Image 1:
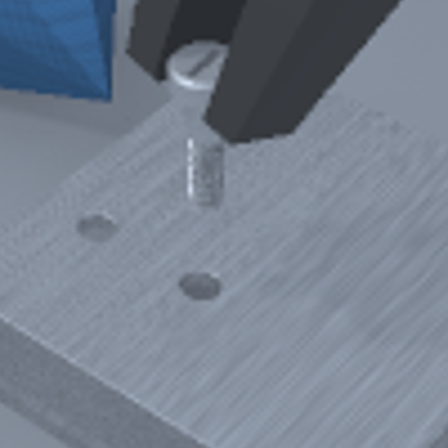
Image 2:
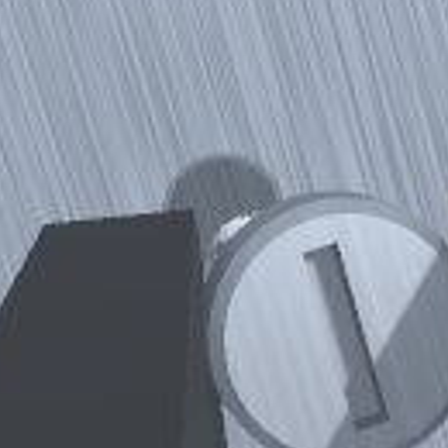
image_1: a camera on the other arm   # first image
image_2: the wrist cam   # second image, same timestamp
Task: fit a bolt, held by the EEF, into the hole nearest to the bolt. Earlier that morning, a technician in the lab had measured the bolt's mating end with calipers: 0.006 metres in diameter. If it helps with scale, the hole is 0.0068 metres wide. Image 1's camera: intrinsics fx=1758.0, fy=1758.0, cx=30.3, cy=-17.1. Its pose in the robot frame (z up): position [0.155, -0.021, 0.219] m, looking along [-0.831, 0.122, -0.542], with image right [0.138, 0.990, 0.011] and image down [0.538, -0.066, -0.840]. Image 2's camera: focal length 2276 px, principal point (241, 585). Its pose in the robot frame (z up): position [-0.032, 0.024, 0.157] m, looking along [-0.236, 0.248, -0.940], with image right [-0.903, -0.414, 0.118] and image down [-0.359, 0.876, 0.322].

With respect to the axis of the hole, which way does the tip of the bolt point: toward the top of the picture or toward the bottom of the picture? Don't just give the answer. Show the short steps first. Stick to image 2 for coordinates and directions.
Tip at (259, 266)
20 mm back along its center line: (318, 314)
If it were straight, that would be at (315, 351)
The difference has a component of 36.0 px toward the top of the picture
At about 22.04 px/mm, that's 36.0 / 22.04 = 1.6 mm
Its rear end leans asin(1.6 / 20) = 5° that way, so its tip points toward the bottom of the picture
So: Down
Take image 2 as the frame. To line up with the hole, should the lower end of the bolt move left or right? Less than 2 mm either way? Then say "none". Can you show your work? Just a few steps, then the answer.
Tip at (259, 266), hole at (223, 216)
Gap along the axis ≈ 18.7 mm
Pushed straight in, it lands at (220, 207)
Its miss has a component of 3.2 px left
Scale that way ≈ 16.38 px/mm
Offset = 3.2 / 16.38 = 0.2 mm
So: none
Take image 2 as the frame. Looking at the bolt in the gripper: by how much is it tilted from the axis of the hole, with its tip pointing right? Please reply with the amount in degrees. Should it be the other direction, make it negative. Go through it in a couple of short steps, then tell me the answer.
Tip at (259, 266)
20 mm back along its center line: (318, 314)
If it were straight, that would be at (315, 351)
The difference has a component of 3.0 px right
At about 22.21 px/mm, that's 3.0 / 22.21 = 0.1 mm
Its rear end leans asin(0.1 / 20) = 0° that way
So: 0
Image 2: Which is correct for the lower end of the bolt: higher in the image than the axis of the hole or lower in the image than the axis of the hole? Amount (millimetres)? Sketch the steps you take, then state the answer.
Tip at (259, 266), hole at (223, 216)
Gap along the axis ≈ 18.7 mm
Pushed straight in, it lands at (220, 207)
Its miss has a component of 8.8 px toward the top of the picture
Scale that way ≈ 16.47 px/mm
Offset = 8.8 / 16.47 = 0.5 mm
So: Higher, 0.5 mm
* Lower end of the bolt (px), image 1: (206, 198)
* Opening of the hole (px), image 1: (200, 284)
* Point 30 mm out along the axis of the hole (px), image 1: (212, 141)
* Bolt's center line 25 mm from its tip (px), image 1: (205, 75)
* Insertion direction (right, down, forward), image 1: [-0.01, 0.84, 0.54]
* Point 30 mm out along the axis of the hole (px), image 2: (292, 321)
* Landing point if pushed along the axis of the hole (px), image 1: (198, 286)
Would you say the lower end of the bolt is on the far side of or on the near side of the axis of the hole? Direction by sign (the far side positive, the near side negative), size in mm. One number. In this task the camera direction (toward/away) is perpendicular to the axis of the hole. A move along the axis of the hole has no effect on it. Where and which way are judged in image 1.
-0.5
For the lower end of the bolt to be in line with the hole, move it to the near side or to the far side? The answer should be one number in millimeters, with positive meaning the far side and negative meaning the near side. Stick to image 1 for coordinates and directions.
0.5
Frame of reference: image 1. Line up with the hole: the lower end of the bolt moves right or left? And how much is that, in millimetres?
Right, 0.3 mm
